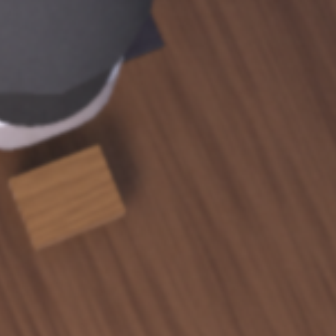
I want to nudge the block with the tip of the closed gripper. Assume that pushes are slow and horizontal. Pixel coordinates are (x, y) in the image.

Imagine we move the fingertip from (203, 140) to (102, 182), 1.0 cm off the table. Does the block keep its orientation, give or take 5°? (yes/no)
yes
